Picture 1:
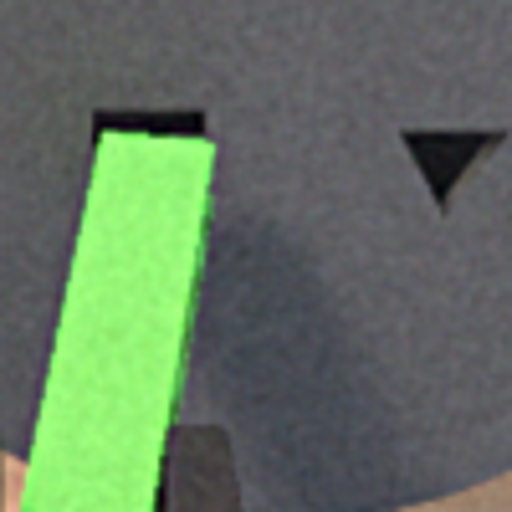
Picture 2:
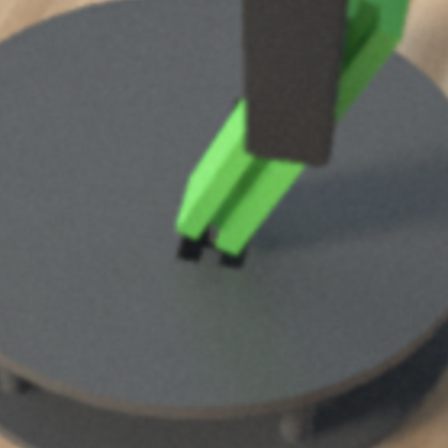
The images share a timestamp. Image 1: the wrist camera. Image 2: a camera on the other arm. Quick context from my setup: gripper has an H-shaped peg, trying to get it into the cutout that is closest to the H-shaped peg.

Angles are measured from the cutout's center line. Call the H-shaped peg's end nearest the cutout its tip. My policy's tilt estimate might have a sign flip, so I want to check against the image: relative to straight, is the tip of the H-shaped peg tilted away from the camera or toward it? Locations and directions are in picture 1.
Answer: The tip is tilted toward the camera.

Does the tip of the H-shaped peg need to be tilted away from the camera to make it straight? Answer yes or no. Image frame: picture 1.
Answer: yes

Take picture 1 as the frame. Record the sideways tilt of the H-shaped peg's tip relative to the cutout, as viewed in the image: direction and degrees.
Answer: Right, 12°

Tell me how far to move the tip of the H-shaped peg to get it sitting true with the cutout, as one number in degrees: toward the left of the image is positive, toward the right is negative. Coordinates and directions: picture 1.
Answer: 12°

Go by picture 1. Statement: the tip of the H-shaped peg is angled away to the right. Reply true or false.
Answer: true

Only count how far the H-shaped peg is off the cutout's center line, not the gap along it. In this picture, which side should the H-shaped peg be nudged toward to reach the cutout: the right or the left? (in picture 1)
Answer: It should be nudged toward the left.
